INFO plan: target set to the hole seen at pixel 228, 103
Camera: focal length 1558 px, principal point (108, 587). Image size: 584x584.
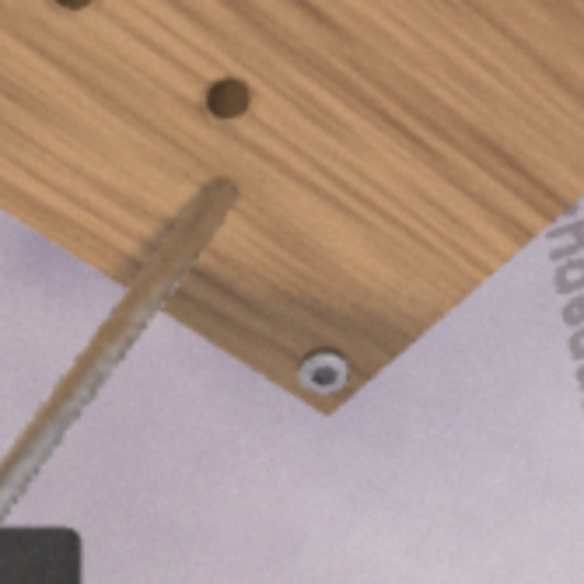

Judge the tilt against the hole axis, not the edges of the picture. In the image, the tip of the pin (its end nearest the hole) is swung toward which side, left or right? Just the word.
right

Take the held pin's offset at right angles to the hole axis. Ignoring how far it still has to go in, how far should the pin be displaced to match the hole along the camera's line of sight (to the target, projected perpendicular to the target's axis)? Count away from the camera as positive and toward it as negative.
-8.4 mm

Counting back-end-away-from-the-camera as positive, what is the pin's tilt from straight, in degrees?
2 degrees

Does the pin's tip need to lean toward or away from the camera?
It needs to lean away from the camera.

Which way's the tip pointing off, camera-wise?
Toward the camera.
